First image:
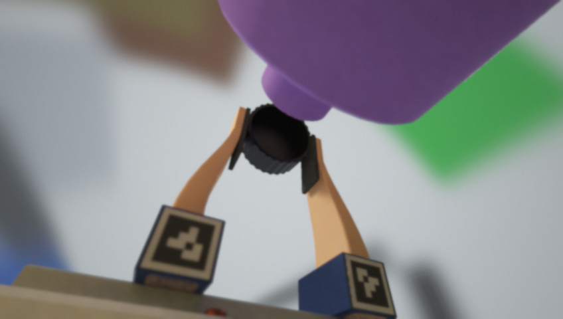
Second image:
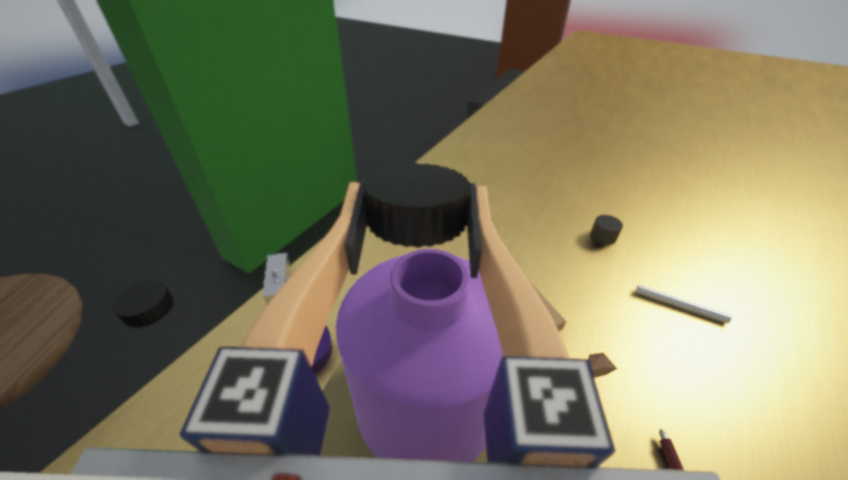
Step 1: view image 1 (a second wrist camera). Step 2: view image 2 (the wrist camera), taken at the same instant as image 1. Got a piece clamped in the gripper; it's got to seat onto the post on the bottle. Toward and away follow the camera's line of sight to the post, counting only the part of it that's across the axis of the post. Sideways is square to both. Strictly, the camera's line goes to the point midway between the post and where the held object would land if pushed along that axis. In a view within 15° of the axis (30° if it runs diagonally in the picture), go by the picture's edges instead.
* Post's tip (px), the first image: [295, 94]
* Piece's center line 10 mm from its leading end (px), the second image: [417, 193]
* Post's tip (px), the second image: [430, 274]
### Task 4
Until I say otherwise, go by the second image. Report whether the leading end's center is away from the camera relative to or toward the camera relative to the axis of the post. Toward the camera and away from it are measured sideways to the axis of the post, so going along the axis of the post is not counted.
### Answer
Away
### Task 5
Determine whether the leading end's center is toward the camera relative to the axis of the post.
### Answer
No
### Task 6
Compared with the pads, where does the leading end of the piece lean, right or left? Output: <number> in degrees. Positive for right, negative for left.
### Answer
0
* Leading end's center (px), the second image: [417, 219]
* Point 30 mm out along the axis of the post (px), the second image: [431, 212]
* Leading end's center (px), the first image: [281, 131]
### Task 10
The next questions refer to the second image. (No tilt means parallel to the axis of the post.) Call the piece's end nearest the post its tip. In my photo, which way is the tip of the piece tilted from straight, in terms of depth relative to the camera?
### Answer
Toward the camera
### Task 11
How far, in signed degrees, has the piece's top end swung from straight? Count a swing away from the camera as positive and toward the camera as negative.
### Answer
+9°
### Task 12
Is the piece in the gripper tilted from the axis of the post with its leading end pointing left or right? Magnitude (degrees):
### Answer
0°
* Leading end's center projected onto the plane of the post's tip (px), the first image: [305, 94]
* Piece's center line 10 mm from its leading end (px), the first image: [273, 141]
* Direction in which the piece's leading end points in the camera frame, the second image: [-0.01, 0.84, 0.54]
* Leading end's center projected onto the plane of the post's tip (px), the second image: [417, 268]
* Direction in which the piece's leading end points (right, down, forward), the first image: [0.41, -0.45, -0.79]
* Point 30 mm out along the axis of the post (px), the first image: [266, 140]
